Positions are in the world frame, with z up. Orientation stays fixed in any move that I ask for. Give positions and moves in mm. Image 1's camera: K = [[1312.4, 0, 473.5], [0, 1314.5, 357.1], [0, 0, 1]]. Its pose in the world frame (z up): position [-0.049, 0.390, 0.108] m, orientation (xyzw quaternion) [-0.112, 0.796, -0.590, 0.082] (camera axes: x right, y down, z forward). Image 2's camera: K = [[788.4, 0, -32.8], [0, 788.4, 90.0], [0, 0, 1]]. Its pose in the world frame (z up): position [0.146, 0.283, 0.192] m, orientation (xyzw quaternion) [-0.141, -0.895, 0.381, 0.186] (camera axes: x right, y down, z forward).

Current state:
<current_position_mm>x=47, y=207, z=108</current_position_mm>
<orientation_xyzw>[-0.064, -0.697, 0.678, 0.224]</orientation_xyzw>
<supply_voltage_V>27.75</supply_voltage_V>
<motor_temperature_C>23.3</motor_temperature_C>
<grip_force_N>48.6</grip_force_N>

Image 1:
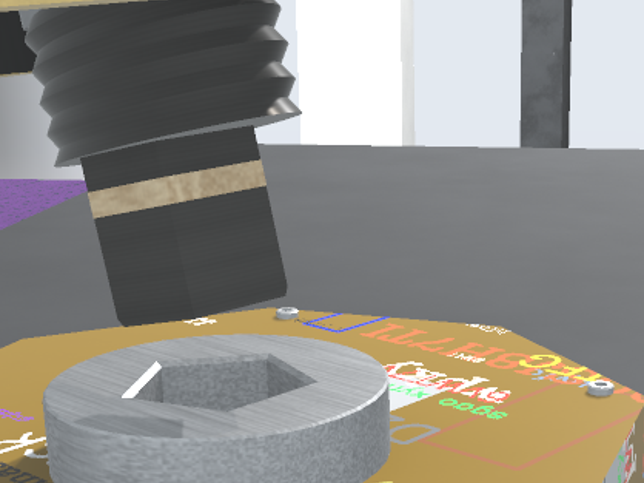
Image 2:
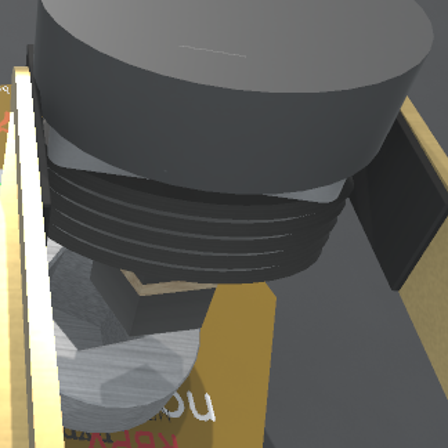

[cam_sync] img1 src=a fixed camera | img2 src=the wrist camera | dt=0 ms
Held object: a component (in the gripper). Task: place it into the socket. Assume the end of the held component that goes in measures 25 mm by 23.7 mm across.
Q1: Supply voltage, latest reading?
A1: 27.75 V
